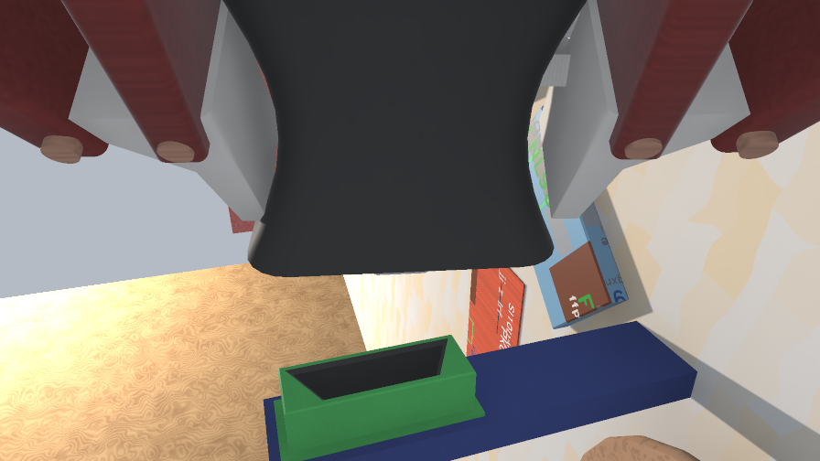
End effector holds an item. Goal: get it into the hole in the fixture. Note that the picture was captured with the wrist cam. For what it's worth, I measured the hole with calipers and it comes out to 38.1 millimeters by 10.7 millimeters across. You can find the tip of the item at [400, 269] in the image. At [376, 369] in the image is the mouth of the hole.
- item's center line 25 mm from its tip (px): [402, 161]
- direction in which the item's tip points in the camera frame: [-0.02, 0.84, 0.54]
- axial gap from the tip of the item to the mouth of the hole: 29 mm
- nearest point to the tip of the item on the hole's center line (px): [371, 262]
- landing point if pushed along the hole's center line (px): [402, 379]

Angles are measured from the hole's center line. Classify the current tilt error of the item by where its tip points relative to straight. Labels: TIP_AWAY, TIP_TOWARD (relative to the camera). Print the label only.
TIP_AWAY

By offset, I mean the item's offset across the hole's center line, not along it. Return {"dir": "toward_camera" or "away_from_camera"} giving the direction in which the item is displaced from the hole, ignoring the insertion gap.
{"dir": "toward_camera"}

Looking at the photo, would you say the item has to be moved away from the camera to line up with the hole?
Yes

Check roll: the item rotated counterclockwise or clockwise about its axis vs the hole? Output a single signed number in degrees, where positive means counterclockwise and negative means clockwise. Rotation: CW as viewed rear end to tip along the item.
-11

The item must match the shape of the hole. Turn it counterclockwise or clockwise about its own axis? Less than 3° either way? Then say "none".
counterclockwise

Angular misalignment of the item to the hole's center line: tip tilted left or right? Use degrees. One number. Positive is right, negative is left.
-1
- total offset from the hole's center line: 7 mm
